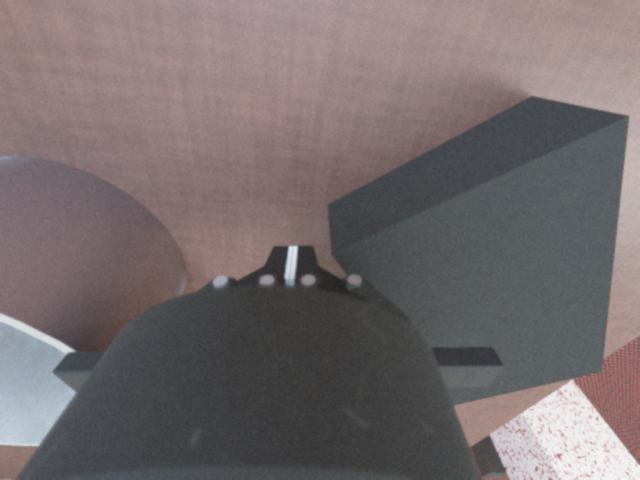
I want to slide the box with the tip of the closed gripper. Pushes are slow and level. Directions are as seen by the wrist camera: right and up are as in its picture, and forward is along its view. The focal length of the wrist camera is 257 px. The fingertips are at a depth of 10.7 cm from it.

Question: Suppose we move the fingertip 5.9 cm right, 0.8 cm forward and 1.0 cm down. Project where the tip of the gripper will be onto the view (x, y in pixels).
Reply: (428, 279)

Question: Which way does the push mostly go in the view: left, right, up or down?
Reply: right

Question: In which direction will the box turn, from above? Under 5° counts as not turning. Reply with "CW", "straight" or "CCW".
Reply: CW

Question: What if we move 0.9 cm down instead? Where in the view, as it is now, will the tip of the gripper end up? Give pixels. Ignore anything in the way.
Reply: (294, 279)

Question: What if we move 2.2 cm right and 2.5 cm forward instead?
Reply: (341, 255)

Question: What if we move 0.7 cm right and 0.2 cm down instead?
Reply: (310, 263)
